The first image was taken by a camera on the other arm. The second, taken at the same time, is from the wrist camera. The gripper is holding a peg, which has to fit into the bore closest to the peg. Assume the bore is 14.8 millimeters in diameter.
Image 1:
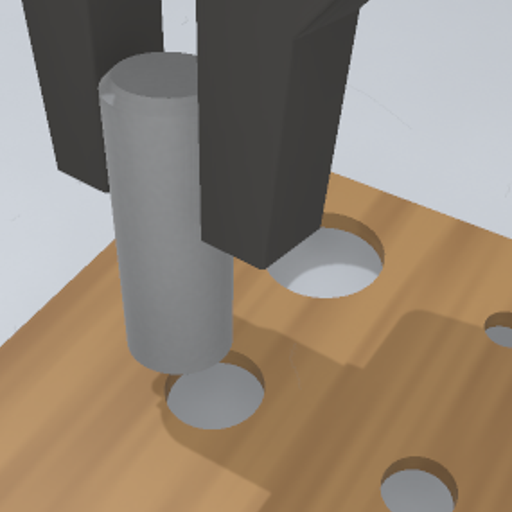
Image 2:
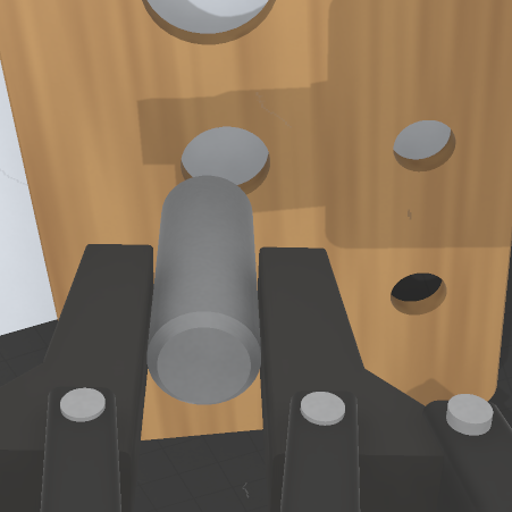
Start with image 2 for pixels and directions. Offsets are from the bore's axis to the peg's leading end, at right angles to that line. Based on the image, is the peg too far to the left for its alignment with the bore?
Yes
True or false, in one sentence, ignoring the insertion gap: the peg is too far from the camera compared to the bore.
True, it is too far from the camera.
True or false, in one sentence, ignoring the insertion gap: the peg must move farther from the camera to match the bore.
False, it must not move farther from the camera.
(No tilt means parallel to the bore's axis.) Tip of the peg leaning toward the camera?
No
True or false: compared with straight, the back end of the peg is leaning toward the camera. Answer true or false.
true
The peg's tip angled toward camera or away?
away
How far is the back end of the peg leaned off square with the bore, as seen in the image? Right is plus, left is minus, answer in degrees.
-2°
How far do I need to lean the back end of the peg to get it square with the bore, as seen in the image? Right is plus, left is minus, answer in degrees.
2°
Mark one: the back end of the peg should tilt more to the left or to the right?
right
